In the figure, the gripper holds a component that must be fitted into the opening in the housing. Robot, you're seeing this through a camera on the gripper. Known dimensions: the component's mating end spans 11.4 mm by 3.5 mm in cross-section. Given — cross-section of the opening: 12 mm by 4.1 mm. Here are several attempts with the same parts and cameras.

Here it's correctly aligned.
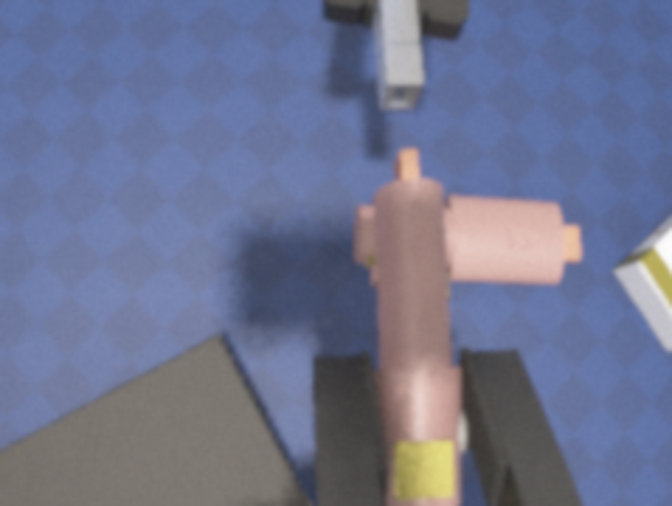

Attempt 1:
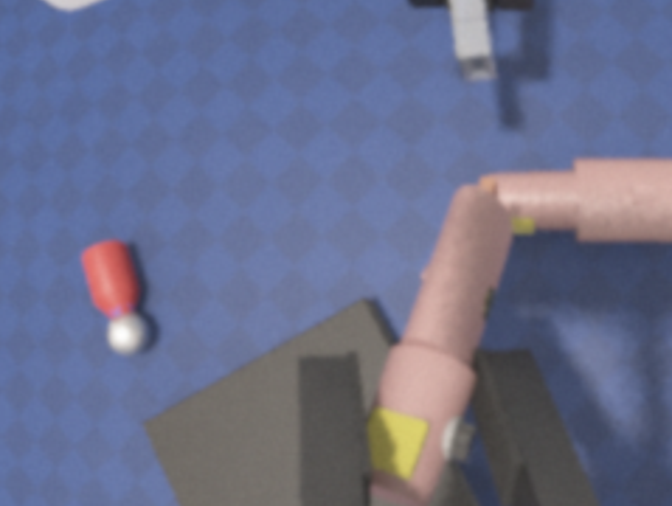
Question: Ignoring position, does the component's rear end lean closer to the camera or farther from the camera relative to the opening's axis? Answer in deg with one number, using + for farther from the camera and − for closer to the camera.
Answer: -21.6
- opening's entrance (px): (477, 68)
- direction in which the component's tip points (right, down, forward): [0.38, -0.88, 0.29]

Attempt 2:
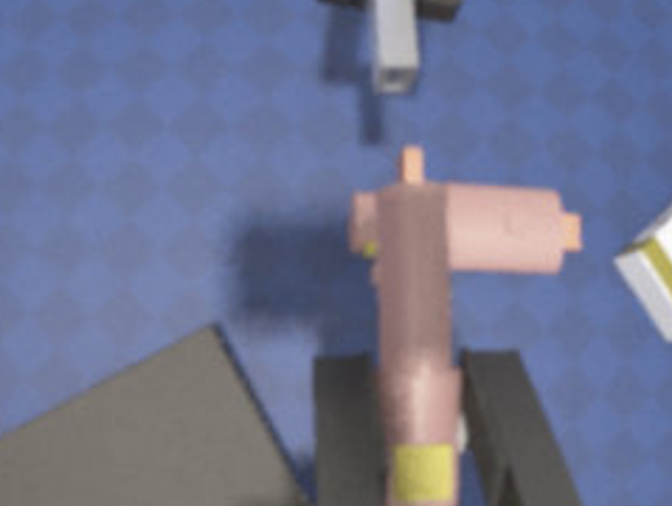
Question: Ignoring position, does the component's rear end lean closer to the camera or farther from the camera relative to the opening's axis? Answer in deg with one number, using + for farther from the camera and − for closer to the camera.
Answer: 3.8
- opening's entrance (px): (395, 80)
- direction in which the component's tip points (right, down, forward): [-0.03, -1.00, -0.02]

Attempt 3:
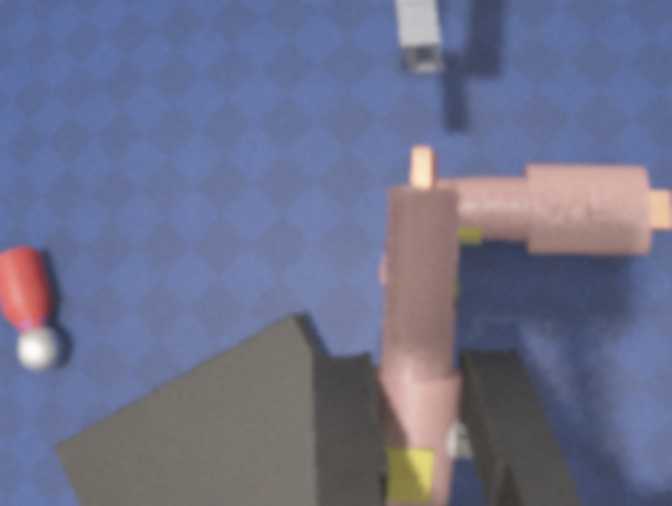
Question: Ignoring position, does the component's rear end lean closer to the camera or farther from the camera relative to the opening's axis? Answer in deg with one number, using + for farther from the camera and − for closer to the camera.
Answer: 9.4
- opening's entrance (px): (423, 59)
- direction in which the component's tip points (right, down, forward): [0.03, -0.99, -0.12]

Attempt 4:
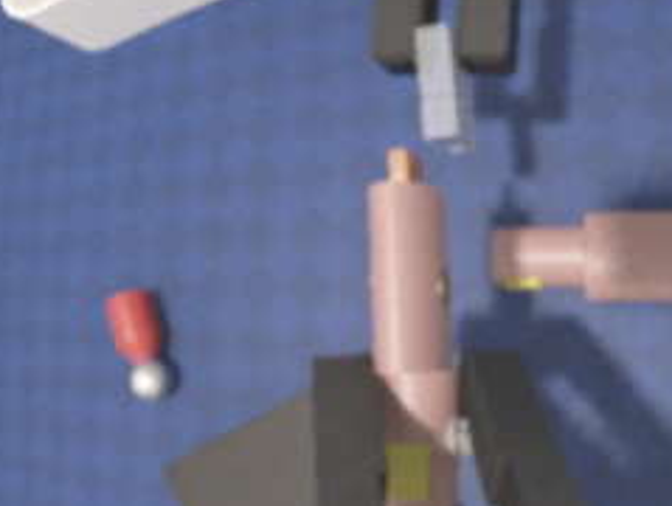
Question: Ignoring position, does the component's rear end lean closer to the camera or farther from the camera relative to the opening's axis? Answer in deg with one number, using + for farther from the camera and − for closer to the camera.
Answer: 1.4
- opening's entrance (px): (450, 145)
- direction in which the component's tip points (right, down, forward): [-0.03, -1.00, 0.01]
